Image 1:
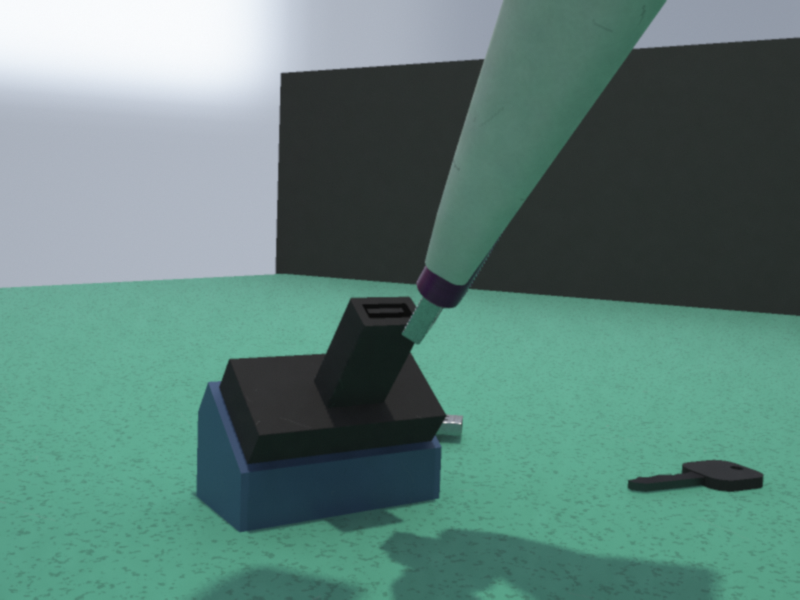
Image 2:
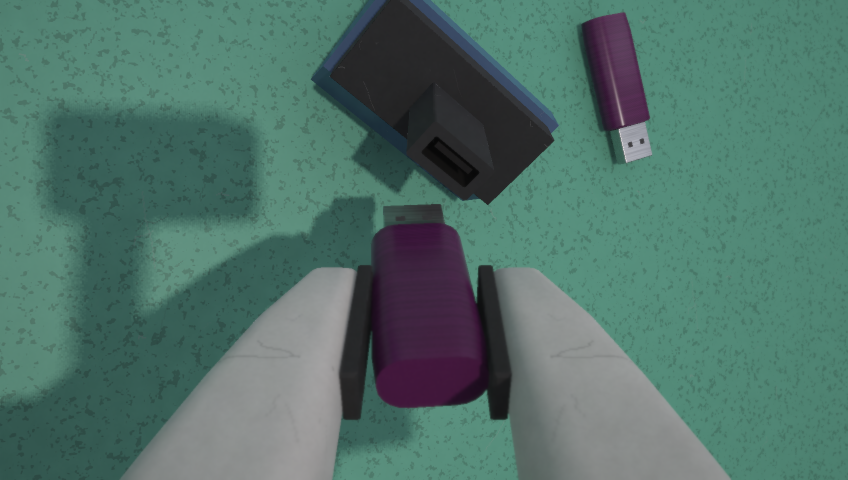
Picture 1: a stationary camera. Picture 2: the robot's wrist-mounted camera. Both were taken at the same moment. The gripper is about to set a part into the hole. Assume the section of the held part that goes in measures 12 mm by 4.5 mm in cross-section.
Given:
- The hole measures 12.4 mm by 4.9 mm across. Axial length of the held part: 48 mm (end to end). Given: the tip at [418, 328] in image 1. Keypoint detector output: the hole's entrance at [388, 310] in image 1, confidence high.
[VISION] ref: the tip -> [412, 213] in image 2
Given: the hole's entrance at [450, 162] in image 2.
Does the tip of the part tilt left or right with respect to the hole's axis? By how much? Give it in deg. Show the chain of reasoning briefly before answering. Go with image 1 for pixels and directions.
Tip at [418, 328]
10 mm back along its center line: [437, 294]
If it were straight, that would be at [435, 295]
The difference has a component of 1.8 px right
At about 4.63 px/mm, that's 1.8 / 4.63 = 0.4 mm
Its back end leans asin(0.4 / 10) = 2° that way, so its tip points left
So: 2° left
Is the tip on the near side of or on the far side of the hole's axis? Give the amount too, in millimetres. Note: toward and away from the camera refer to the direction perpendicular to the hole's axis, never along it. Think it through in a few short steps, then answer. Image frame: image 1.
Image 1: tip at [418, 328], hole at [388, 310]
Image 2: tip at [412, 213], hole at [450, 162]
Let g be the gap along the axis, d the offset away from image 1's camera, and s the offset to the right in image 1
s ≈ 8.0 mm
In image 1 it looks -0.6 mm out along the axis: 0.8 g + 0.59 d - 0.01 s = -0.6
In image 2 it looks -8.9 mm across the axis (right is positive): 1.0 d + 0.01 s = -8.9
Solving: g = 6.0 mm, d = -9.0 mm
So: 9.0 mm to the near side
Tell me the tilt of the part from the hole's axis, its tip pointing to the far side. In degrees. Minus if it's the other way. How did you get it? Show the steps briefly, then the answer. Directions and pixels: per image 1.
If it were straight, the part would be seen about 53° from end-on
It's seen about 58° from end-on
Its back end leans 58 - 53 = 5° to the far side, so its tip points to the near side
So: -5
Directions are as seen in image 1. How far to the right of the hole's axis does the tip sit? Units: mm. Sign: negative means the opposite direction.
8.0
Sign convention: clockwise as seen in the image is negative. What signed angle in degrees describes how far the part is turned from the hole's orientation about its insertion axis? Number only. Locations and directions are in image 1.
41
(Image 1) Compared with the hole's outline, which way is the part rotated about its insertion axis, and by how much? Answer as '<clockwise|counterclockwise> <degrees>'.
counterclockwise 41
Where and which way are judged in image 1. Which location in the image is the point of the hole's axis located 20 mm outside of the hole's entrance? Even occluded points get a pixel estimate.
[419, 245]
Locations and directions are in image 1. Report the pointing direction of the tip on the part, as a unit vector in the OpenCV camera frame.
[-0.41, 0.75, 0.52]
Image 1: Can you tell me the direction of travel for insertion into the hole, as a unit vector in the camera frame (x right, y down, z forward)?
[-0.36, 0.73, 0.58]
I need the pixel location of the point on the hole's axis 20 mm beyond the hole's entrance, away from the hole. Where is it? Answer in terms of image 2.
[454, 206]
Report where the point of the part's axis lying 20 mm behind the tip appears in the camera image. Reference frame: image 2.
[418, 268]
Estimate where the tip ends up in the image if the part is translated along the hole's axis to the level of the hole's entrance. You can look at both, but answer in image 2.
[412, 200]
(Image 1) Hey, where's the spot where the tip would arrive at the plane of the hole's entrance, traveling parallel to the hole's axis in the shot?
[408, 347]
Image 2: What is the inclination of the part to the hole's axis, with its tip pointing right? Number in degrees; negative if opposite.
-4
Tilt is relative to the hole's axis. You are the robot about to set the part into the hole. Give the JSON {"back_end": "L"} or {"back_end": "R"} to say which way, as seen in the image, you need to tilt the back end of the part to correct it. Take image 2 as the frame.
{"back_end": "L"}
